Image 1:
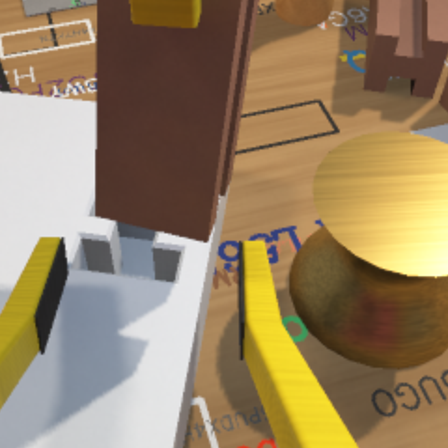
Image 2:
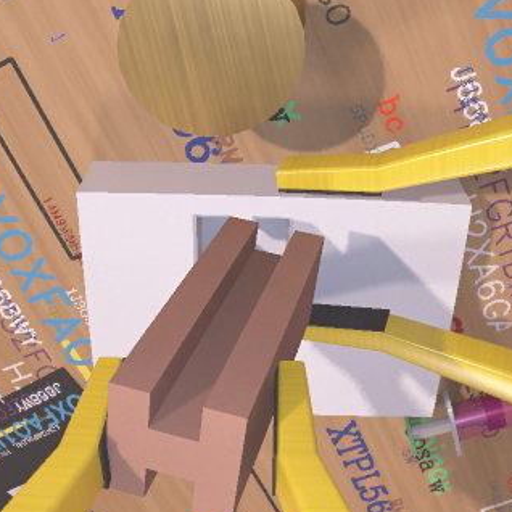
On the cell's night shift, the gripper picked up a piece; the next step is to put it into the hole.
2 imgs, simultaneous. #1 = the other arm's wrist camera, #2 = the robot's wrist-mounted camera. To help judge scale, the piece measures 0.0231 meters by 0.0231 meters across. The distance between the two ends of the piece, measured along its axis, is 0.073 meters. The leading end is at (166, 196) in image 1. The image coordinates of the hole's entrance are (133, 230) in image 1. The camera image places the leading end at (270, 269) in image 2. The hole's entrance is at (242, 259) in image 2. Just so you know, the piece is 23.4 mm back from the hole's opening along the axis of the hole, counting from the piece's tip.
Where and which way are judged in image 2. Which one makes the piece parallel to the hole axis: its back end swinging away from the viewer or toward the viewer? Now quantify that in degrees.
away, 4°

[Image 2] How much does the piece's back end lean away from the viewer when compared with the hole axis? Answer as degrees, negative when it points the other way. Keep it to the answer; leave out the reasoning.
-4

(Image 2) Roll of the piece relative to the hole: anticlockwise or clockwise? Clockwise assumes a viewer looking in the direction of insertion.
clockwise

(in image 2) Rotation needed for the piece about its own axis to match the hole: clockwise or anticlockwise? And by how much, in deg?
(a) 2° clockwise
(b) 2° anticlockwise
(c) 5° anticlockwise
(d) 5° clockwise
c

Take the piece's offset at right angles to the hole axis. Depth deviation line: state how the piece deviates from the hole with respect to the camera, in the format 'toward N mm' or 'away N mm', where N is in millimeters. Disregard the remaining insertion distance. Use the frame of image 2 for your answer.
toward 10.7 mm

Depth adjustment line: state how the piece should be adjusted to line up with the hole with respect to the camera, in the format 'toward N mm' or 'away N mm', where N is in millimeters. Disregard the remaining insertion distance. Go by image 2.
away 10.7 mm

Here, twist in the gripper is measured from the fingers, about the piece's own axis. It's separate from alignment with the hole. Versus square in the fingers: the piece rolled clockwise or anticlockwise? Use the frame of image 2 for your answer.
clockwise

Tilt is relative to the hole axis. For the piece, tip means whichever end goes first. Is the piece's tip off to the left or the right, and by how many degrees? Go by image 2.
The right, 13°
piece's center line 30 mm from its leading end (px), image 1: (178, 66)
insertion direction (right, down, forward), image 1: [0.02, 0.66, 0.75]
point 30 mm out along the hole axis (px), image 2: (238, 320)
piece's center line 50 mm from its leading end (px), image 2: (211, 381)
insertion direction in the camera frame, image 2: [0.03, -0.53, 0.85]
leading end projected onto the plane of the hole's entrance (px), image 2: (270, 225)
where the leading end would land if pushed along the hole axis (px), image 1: (170, 260)

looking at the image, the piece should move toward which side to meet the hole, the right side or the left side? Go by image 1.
the left side

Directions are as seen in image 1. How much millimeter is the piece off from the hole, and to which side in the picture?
8.2 mm to the right

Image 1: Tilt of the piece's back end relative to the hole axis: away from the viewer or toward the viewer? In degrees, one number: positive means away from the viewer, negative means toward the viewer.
12

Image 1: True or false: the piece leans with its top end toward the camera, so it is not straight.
False
